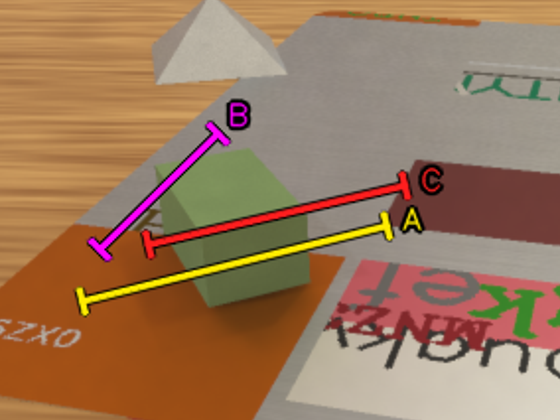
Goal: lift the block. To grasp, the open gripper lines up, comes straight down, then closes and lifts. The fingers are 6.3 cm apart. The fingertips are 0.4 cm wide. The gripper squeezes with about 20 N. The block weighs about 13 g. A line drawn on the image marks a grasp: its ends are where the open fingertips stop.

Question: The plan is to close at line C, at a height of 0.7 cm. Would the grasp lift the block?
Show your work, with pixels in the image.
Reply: Open fingertips: (148, 244) and (404, 185)
Way in: clear.
The fingers overlap it by 1.0 cm from their tips.
Width at the pads: 2.2 cm
Once gripped, the pads press on it head-on.
Weight: about 13 g
Center of mass: (230, 222), 0.1 cm horizontally from the middle of where it's gripped
The pads can hold that.
Answer: Yes.
